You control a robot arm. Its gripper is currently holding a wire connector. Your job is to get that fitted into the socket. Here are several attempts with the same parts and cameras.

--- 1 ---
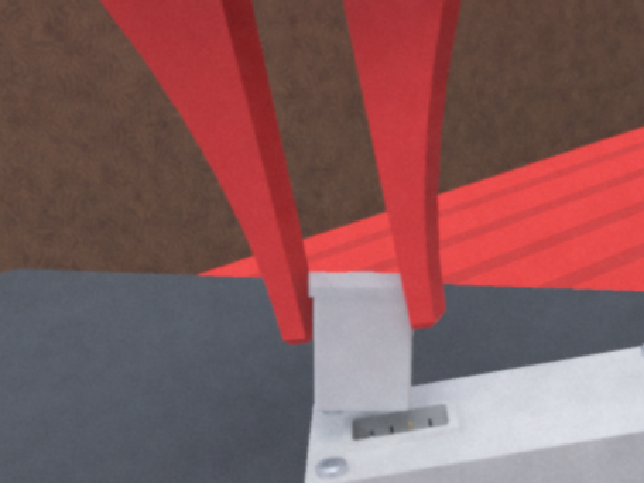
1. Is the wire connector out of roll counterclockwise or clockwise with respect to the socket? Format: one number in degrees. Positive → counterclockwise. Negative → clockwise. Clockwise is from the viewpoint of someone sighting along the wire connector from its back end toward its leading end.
+2

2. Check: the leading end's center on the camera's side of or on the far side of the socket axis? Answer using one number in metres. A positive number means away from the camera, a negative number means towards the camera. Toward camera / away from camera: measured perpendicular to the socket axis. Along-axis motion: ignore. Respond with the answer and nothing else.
+0.0024

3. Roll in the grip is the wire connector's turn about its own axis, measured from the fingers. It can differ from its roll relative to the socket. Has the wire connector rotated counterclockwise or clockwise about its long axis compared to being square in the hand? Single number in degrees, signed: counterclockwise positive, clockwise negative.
+20
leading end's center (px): x=361, y=401

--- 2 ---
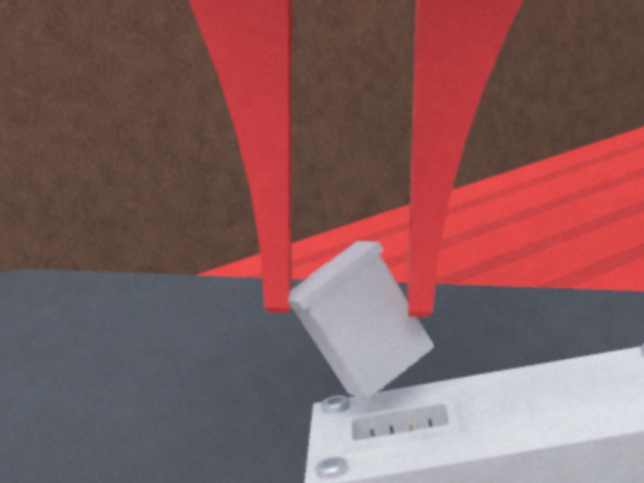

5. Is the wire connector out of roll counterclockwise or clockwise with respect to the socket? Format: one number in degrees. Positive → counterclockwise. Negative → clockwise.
+27

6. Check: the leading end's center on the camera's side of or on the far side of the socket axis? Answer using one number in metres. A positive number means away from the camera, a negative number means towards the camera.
+0.0143

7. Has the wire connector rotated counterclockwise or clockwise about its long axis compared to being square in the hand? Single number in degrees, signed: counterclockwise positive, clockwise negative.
+28
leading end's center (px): x=391, y=370
